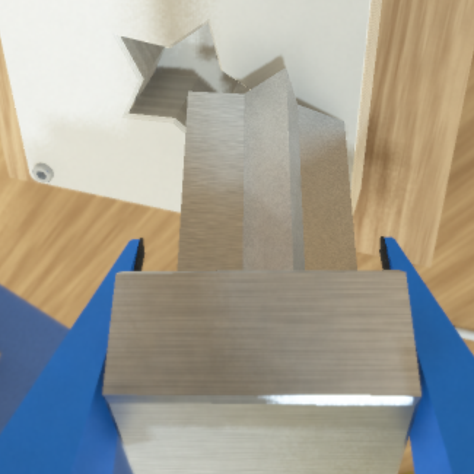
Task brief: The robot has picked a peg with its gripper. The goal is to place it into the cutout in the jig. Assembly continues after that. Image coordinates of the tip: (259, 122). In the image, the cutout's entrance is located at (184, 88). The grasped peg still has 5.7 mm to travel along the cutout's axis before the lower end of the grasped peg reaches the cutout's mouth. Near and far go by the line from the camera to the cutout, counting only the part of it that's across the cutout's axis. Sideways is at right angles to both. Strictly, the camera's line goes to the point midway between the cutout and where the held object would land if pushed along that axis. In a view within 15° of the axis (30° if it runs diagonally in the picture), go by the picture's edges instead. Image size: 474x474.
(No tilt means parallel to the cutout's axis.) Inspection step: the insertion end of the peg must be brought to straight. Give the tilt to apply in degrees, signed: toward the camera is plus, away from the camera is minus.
-5°
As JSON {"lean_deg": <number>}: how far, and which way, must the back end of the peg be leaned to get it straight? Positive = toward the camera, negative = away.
{"lean_deg": 5}
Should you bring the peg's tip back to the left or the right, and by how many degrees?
The right, 19°
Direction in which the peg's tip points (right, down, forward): [0.03, -0.78, 0.63]
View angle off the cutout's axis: 42 degrees
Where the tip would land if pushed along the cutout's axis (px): (265, 109)
